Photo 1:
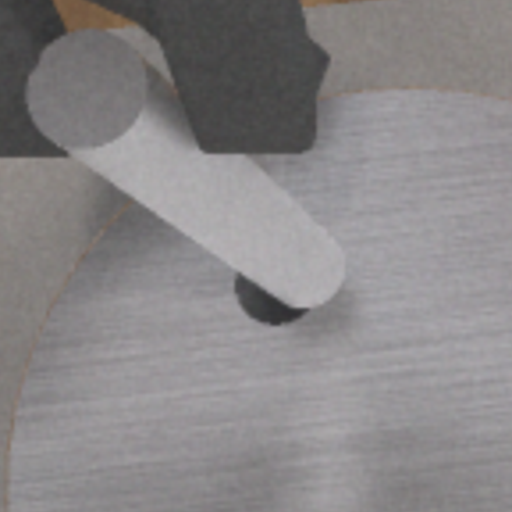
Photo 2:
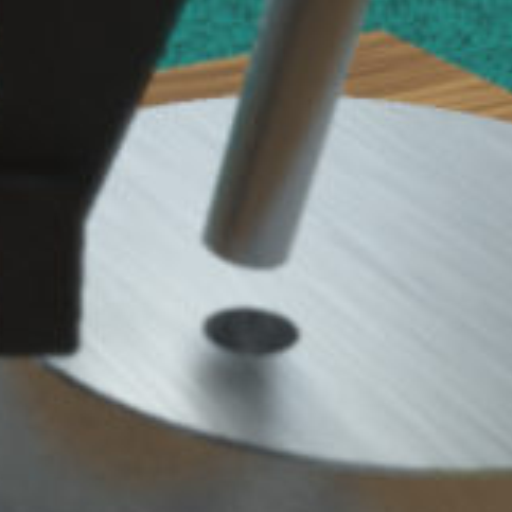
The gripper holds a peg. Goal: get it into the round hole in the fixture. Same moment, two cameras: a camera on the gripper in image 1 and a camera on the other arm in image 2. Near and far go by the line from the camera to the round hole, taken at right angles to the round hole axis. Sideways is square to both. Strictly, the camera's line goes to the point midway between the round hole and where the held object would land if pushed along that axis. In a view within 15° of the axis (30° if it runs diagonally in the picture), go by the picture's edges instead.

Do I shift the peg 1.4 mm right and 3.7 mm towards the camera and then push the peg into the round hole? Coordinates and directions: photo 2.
No. Tilt the peg's back end 9 deg left, pivoting on its tip. Then make that move, and slide it straight in.
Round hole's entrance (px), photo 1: [277, 284]
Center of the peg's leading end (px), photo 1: [305, 267]
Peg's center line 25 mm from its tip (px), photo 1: [248, 221]
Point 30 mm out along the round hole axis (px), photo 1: [234, 189]
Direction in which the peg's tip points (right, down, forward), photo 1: [0.10, 0.18, 0.98]
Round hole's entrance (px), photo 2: [250, 330]
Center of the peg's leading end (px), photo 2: [245, 246]
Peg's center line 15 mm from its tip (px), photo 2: [287, 102]
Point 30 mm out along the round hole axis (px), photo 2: [285, 25]
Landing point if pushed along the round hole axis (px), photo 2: [238, 310]
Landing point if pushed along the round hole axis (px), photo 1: [313, 287]
